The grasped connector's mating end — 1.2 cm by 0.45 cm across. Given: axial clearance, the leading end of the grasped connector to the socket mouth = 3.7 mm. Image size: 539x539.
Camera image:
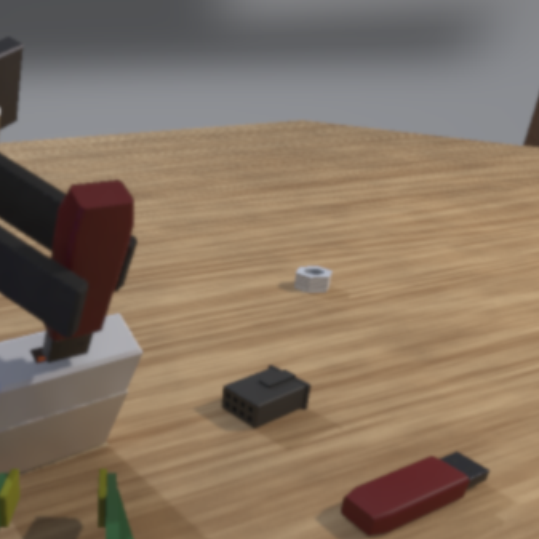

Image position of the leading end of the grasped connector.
[65, 352]
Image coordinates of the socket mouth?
[53, 351]
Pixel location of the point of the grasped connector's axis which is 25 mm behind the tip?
[80, 288]
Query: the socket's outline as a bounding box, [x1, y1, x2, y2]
[29, 339, 77, 364]
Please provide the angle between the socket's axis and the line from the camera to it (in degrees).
38
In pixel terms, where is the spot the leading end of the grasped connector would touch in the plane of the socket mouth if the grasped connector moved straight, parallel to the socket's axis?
[63, 360]
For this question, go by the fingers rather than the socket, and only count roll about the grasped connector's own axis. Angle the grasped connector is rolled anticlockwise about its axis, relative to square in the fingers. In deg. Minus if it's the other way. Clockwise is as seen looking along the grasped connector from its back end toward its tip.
-31
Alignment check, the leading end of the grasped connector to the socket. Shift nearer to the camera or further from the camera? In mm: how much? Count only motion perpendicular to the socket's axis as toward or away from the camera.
2.3 mm further
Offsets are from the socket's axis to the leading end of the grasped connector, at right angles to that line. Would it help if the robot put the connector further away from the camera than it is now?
Yes
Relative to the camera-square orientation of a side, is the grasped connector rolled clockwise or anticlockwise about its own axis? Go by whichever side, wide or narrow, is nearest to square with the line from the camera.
Anticlockwise
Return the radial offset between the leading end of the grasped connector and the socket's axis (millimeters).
3.9
